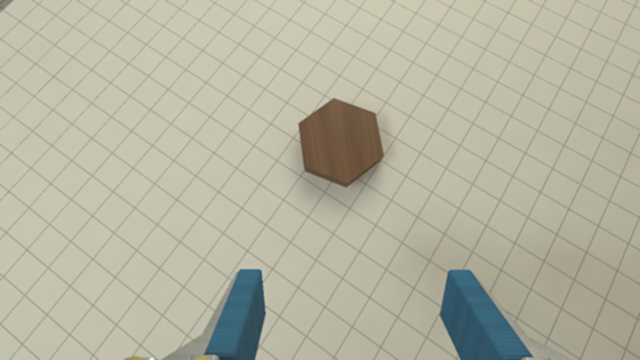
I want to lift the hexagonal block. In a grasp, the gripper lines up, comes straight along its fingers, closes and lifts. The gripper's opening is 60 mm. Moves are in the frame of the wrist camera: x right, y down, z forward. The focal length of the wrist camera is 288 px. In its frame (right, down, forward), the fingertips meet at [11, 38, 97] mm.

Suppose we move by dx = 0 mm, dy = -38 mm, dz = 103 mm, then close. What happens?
It slips out as the fingers close.

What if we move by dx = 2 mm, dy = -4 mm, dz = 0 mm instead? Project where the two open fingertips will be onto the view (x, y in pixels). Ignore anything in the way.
[270, 280] and [449, 281]

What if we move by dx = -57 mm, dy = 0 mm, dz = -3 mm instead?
[88, 296] and [272, 297]

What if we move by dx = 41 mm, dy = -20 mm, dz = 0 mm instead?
[386, 232] and [566, 232]

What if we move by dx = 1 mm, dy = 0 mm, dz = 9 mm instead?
[270, 283] and [434, 283]

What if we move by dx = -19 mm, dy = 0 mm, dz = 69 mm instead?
[254, 245] and [359, 246]

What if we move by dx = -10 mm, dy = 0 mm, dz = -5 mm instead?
[229, 298] and [417, 299]

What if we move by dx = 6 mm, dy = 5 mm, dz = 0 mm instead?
[282, 308] and [461, 309]
